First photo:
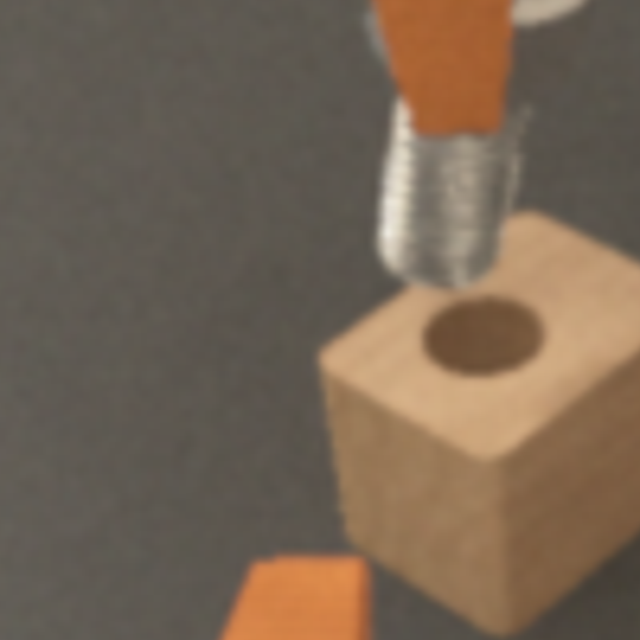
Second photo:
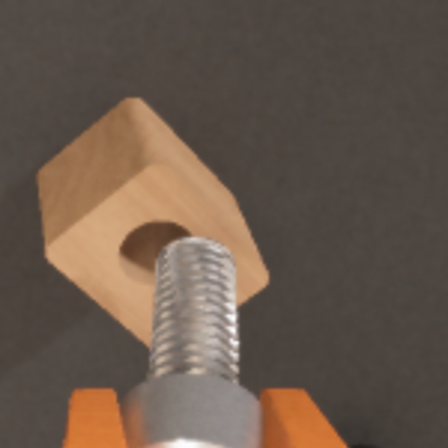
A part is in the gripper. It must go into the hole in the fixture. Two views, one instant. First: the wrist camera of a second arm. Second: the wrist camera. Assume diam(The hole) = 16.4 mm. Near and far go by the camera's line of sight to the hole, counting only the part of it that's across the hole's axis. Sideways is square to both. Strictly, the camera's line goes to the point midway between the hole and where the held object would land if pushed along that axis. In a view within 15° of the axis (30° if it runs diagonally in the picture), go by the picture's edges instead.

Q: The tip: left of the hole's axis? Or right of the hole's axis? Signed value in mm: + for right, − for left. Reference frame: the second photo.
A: 6.8
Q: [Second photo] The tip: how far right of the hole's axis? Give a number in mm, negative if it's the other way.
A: 6.8
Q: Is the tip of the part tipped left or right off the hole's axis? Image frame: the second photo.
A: Right
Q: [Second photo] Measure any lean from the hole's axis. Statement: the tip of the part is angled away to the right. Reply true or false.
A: true
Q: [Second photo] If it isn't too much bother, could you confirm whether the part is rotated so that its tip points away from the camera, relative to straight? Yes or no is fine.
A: No
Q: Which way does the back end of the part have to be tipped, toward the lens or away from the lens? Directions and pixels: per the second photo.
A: Toward the lens
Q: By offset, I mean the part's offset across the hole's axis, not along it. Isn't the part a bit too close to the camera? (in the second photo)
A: Yes
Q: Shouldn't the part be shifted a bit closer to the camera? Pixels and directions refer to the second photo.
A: No
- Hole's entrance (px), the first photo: [484, 335]
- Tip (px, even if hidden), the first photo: [438, 248]
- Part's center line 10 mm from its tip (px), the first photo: [448, 193]
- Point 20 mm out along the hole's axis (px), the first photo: [473, 210]
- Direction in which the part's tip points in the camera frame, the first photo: [-0.12, 0.58, 0.81]
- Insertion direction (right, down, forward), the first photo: [0.08, 0.72, 0.69]
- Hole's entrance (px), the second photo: [157, 253]
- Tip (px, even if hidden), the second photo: [196, 263]
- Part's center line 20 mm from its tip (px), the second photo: [193, 342]
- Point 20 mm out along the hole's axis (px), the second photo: [174, 313]
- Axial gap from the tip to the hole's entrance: 10.5 mm
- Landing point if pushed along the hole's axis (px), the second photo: [185, 234]
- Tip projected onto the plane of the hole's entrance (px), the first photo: [445, 312]
